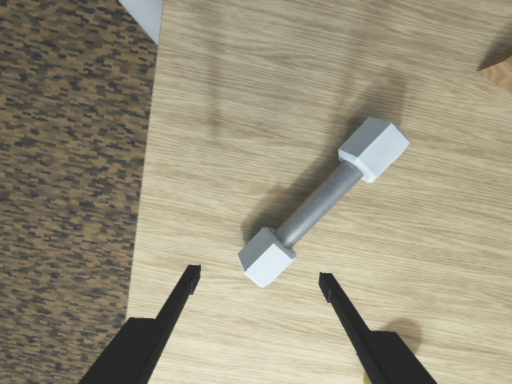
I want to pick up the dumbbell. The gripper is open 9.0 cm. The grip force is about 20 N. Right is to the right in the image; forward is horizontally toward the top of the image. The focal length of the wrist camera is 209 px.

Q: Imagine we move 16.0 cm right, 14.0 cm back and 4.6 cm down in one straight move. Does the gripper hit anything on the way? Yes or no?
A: No

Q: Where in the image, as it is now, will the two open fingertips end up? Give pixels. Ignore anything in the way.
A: [365, 367] and [446, 371]

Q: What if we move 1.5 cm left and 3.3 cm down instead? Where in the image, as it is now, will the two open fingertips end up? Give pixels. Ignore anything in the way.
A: [193, 251] and [291, 257]

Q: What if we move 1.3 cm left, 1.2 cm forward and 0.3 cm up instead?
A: [180, 258] and [302, 266]

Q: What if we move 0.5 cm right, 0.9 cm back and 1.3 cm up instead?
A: [203, 292] and [330, 299]

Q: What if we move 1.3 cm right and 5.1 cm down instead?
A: [227, 243] and [316, 249]
